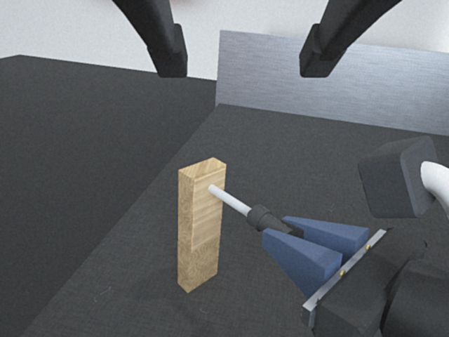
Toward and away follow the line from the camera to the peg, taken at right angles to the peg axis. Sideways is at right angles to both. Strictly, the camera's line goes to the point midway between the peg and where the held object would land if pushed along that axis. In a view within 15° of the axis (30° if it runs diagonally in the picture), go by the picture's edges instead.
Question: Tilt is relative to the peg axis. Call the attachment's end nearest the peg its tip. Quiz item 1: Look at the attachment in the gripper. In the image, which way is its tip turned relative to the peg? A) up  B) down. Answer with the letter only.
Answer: A
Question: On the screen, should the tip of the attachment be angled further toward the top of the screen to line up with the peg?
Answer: No
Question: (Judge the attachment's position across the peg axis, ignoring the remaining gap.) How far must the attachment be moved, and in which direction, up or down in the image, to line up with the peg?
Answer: 1 mm down
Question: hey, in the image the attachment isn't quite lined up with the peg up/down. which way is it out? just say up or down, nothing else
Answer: up
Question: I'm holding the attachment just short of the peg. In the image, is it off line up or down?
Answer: up
